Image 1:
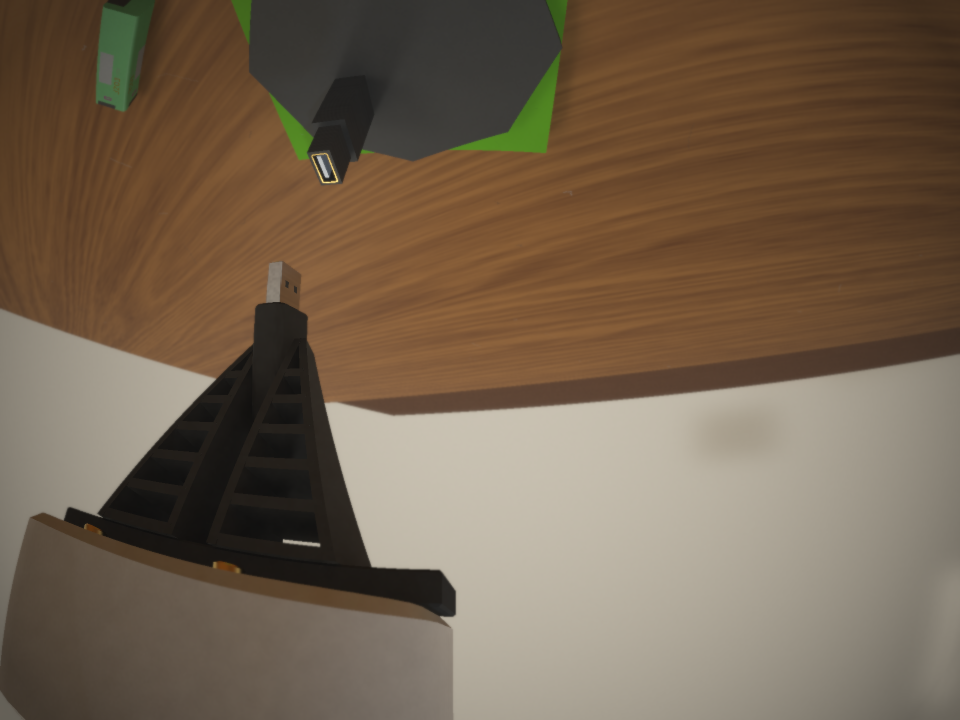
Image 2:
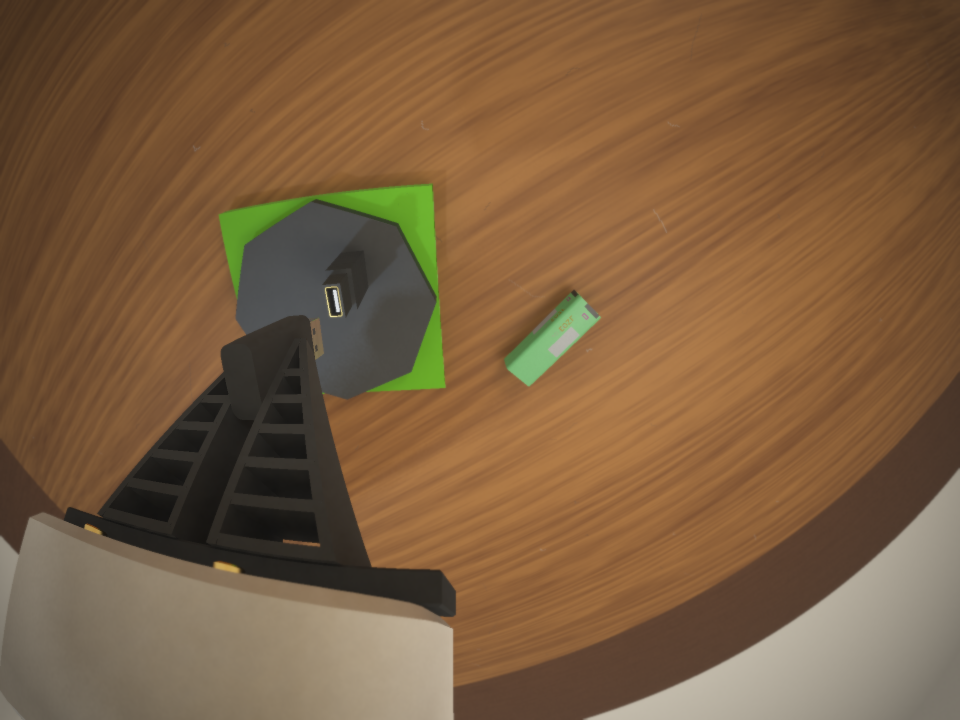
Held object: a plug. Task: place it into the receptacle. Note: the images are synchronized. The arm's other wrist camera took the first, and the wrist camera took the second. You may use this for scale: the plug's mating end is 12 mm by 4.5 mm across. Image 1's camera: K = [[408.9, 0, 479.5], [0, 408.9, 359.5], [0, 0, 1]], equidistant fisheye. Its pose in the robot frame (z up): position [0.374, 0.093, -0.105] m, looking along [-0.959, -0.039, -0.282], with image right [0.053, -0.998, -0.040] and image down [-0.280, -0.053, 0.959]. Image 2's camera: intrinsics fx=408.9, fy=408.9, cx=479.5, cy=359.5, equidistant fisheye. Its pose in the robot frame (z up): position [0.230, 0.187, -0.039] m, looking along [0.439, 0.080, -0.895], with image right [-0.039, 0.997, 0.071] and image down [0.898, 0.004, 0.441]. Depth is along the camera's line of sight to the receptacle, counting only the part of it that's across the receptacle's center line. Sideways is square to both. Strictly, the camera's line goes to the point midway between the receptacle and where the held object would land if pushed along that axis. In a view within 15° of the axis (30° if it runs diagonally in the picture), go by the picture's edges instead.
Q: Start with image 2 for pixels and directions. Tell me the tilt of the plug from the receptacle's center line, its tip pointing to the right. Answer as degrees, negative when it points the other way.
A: +4
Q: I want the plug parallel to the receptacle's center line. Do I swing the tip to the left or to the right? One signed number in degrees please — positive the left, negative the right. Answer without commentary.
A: +4
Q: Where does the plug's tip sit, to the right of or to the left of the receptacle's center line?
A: right
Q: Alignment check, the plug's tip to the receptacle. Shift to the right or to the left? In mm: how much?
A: 4 mm left
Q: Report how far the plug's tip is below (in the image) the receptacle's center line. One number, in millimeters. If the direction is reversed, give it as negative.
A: -3
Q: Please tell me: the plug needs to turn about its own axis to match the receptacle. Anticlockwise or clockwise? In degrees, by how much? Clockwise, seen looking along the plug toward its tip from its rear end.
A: 1° clockwise
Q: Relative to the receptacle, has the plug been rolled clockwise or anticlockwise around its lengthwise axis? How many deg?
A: 1° anticlockwise
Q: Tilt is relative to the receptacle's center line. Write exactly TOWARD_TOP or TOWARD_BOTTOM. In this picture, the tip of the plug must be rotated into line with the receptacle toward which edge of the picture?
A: TOWARD_TOP
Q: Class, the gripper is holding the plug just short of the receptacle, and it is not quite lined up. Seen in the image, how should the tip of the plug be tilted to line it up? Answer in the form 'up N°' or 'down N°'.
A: up 14°
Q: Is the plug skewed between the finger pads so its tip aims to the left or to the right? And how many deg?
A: 0°
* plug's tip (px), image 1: [285, 268]
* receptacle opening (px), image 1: [324, 168]
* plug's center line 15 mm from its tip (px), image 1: [282, 320]
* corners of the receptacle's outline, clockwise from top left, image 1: [312, 155], [326, 153], [337, 181], [323, 182]
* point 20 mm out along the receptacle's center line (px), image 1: [307, 215]
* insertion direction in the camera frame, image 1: [0.04, -0.94, 0.35]
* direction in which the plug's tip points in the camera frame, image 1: [-0.04, -0.99, 0.11]
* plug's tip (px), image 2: [315, 336]
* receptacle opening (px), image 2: [333, 301]
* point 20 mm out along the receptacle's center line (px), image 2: [320, 323]
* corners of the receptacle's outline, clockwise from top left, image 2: [325, 288], [337, 287], [341, 315], [330, 316]
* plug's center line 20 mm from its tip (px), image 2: [288, 352]
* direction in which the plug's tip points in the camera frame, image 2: [0.01, -0.28, 0.96]
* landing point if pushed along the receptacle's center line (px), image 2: [341, 294]
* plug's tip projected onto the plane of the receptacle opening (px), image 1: [317, 175]
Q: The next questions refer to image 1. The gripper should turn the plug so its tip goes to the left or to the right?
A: So the tip goes to the right.
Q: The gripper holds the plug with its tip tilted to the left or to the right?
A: The tip is tilted to the left.
